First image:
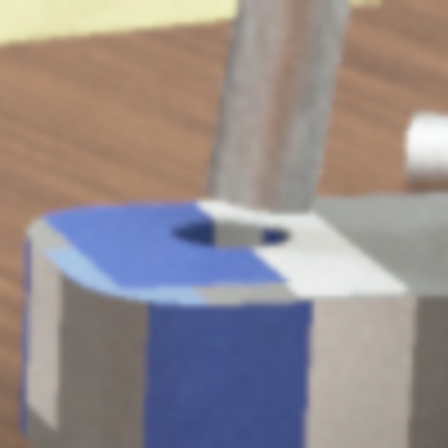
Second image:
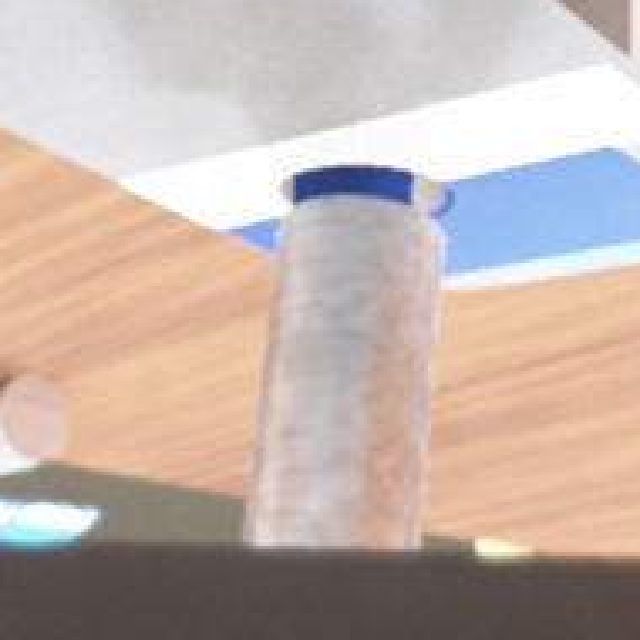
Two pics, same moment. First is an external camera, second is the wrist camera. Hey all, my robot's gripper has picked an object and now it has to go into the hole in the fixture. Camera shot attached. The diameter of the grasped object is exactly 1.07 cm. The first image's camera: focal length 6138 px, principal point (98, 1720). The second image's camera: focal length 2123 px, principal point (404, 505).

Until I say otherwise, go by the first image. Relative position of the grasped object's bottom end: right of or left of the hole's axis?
right
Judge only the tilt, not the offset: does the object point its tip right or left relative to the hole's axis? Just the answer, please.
left
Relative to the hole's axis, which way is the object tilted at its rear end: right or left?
right
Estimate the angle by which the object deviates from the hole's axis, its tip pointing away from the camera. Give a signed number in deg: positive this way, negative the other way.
-2
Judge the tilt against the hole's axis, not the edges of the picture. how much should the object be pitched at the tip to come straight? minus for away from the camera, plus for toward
-2°
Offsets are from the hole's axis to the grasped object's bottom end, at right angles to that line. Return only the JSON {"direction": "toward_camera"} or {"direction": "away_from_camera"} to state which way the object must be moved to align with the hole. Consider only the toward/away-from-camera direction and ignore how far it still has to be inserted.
{"direction": "away_from_camera"}
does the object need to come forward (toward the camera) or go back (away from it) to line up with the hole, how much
back, 1 mm
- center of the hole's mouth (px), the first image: (231, 233)
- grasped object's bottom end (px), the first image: (258, 200)
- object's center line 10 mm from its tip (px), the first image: (276, 96)
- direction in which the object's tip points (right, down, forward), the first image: [-0.17, 0.89, 0.43]
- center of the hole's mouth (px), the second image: (363, 197)
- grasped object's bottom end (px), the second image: (362, 234)
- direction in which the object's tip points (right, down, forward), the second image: [0.09, -0.94, 0.32]
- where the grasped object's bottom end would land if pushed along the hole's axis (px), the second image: (363, 183)
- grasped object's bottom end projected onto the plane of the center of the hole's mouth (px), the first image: (256, 236)
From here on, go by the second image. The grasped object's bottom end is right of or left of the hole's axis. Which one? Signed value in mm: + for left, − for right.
0
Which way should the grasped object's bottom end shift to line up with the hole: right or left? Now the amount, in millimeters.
0 mm
